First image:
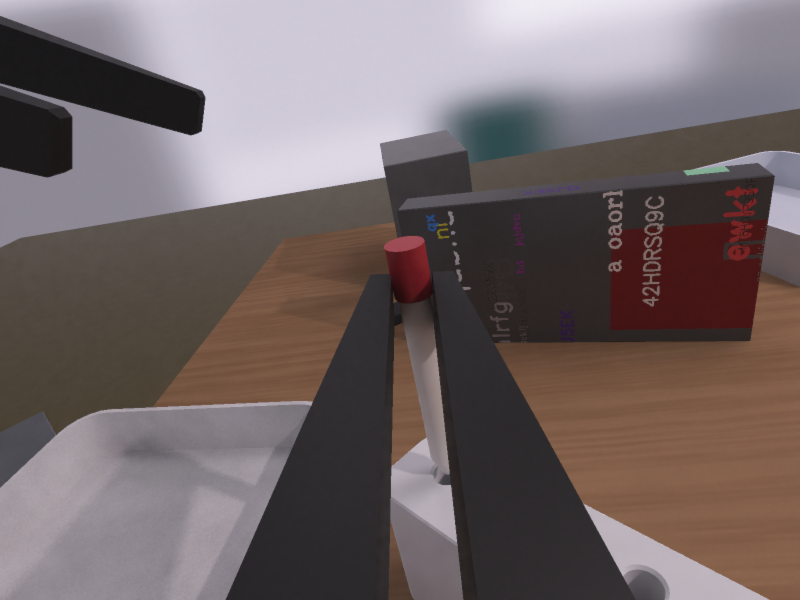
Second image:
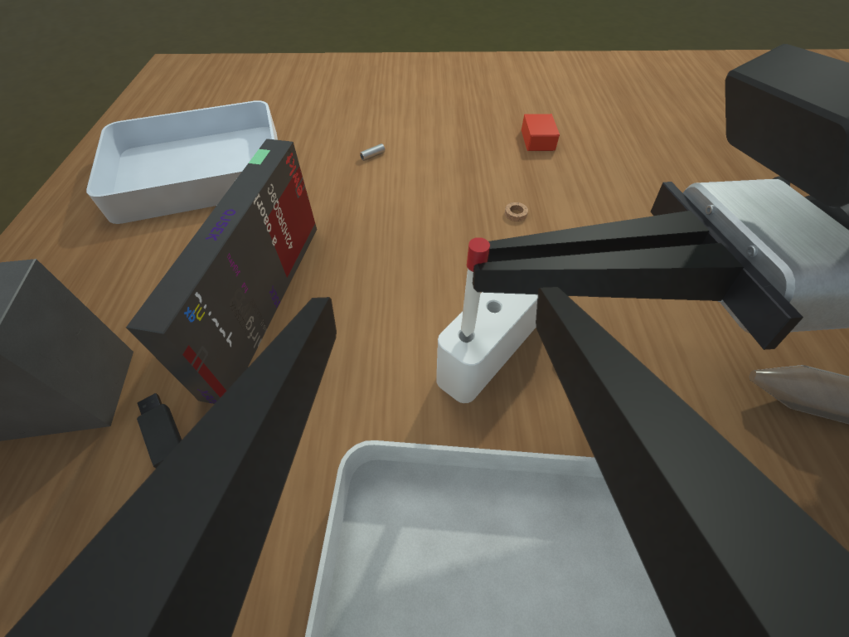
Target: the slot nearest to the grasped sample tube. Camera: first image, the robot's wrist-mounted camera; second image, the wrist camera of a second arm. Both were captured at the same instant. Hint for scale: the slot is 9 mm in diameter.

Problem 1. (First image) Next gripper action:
It's lined up and straight, so guide it straight in.
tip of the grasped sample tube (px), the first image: (447, 472)
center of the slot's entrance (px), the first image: (447, 471)
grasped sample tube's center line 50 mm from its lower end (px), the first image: (420, 330)
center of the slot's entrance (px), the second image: (466, 335)
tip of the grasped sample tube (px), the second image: (466, 335)
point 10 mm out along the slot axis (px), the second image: (467, 325)
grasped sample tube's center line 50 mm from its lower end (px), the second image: (474, 279)
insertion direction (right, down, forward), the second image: [0.00, 0.60, 0.80]
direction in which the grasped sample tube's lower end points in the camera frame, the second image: [0.00, 0.60, 0.80]
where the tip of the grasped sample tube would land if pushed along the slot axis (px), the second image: (466, 335)
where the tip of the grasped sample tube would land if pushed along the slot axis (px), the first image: (447, 472)
